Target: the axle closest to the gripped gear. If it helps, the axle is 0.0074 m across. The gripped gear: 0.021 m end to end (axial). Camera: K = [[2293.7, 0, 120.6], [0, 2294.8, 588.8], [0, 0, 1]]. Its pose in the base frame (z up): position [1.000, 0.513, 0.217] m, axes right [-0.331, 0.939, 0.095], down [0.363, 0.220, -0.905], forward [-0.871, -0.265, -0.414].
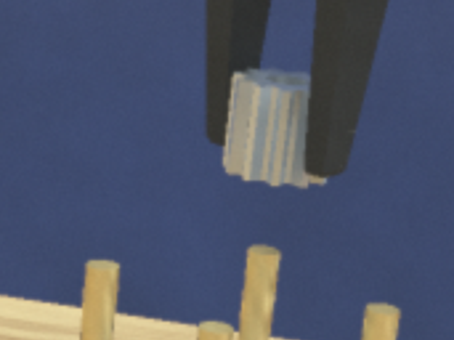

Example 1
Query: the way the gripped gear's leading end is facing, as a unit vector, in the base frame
[0.00, 0.00, -1.00]
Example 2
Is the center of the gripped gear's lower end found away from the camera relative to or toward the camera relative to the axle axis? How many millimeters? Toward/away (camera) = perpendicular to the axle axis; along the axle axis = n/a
Hard to tell from this view: somewhere between 7.0 mm toward and 3.0 mm away. I'd look again from closer, or from another side.
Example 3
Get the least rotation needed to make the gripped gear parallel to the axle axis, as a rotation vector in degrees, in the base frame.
[0, 0, 0]
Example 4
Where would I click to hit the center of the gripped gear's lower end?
[275, 172]
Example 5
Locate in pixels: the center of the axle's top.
[264, 250]
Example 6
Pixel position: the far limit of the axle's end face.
[265, 246]
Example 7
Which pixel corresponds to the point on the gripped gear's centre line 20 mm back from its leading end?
[286, 85]
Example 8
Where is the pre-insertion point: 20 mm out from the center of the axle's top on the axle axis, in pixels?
[275, 165]
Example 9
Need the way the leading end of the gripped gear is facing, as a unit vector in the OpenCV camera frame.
[-0.10, 0.91, 0.41]
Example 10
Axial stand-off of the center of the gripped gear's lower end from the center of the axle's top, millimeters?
18.3 mm
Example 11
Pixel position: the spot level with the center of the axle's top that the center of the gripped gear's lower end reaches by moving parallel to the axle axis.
[265, 250]
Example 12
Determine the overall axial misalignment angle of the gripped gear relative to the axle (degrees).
0°
